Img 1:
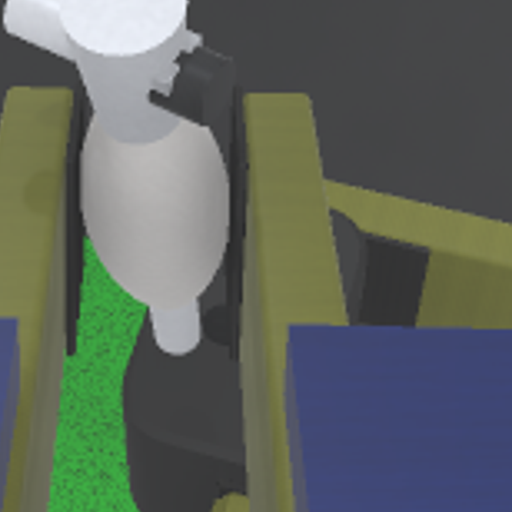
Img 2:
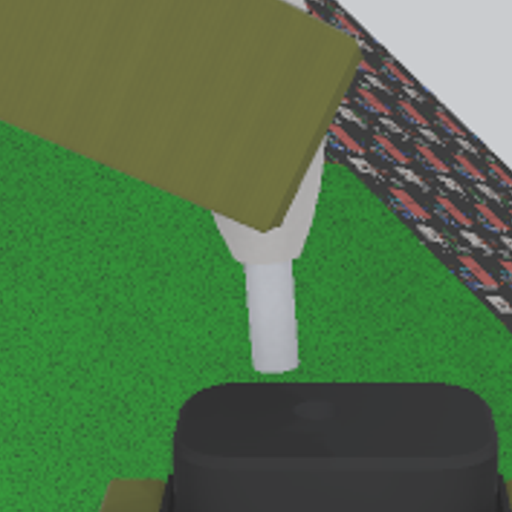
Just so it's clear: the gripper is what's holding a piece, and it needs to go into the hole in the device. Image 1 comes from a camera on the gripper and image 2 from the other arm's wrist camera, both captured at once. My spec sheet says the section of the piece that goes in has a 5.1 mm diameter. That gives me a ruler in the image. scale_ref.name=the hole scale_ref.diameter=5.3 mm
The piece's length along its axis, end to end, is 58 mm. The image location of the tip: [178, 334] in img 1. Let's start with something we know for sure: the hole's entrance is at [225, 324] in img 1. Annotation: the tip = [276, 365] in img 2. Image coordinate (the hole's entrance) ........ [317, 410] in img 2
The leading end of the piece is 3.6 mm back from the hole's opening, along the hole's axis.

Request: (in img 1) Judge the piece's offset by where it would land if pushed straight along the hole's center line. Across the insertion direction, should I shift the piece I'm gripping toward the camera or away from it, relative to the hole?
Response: I should shift it away from the camera.
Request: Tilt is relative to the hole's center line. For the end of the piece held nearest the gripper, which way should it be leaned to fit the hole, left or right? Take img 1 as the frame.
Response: right
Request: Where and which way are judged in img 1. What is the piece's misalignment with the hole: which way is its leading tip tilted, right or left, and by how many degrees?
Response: Right, 4 degrees
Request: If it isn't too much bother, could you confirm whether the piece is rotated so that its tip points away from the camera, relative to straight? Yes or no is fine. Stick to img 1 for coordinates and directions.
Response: Yes
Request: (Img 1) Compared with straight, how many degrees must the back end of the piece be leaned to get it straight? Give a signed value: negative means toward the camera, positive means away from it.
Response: +2°
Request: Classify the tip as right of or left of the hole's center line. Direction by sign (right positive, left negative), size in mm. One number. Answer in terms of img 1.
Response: -5.2
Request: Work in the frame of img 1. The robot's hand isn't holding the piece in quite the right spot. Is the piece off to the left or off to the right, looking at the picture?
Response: It's off to the left.
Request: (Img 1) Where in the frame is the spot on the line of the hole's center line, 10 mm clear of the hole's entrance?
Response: [226, 278]
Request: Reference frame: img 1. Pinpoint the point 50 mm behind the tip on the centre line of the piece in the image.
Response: [133, 65]
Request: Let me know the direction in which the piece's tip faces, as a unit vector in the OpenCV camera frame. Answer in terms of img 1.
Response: [0.09, 0.58, 0.81]
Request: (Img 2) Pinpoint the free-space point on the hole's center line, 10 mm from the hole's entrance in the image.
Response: [316, 323]
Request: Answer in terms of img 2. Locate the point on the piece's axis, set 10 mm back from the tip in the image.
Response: [269, 277]
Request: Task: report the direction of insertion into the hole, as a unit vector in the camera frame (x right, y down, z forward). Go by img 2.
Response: [0.00, 0.89, 0.45]
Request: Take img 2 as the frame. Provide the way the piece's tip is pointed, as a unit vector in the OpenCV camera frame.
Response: [0.06, 0.91, 0.40]
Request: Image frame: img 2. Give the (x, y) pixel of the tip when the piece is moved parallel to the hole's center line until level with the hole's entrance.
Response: [276, 395]
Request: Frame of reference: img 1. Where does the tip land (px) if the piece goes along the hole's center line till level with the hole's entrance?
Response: [178, 349]
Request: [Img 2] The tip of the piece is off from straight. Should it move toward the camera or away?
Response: away
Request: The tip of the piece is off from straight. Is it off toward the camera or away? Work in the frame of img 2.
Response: toward
